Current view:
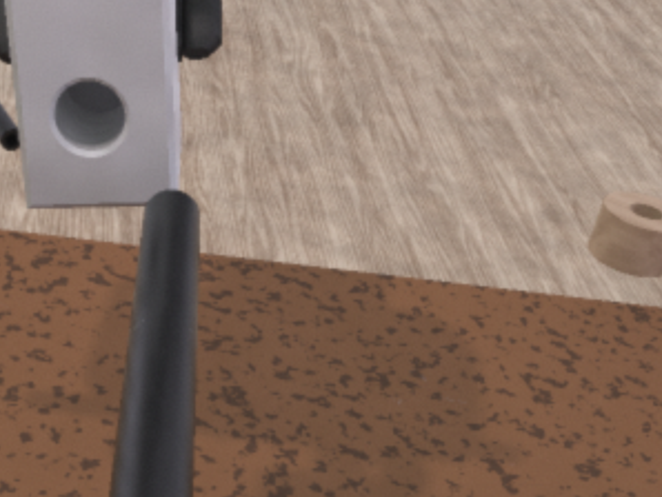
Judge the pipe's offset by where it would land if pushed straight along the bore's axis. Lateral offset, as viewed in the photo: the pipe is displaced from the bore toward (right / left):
Right
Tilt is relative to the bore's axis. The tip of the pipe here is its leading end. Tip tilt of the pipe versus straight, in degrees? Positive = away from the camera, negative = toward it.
+2.2°
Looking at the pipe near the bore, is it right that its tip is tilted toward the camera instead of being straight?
No
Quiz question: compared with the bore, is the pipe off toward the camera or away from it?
Away from it
